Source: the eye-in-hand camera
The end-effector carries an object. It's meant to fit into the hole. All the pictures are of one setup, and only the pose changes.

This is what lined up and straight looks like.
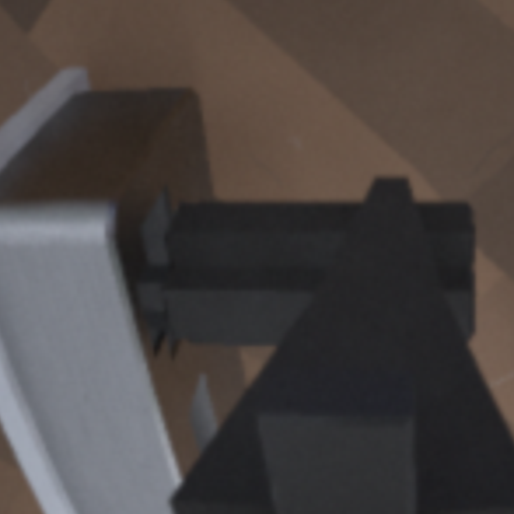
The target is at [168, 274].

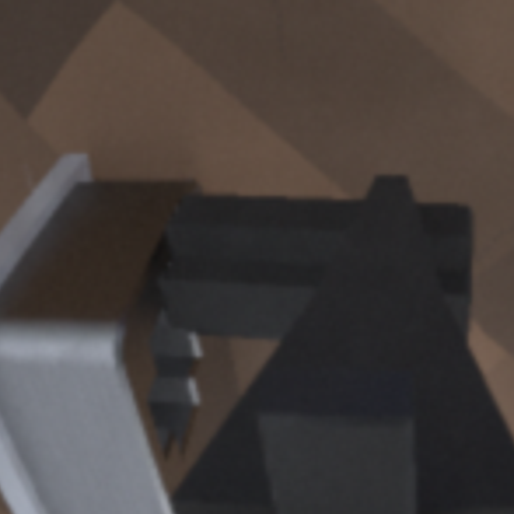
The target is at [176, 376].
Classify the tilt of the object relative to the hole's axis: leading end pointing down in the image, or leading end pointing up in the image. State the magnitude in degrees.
Up, 3 deg
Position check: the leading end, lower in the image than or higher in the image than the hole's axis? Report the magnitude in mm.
Higher, 22.5 mm
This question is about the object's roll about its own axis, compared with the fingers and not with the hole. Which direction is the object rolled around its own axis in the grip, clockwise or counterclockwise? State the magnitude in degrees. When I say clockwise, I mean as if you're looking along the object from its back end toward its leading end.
0 deg
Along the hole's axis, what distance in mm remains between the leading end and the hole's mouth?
1.2 mm
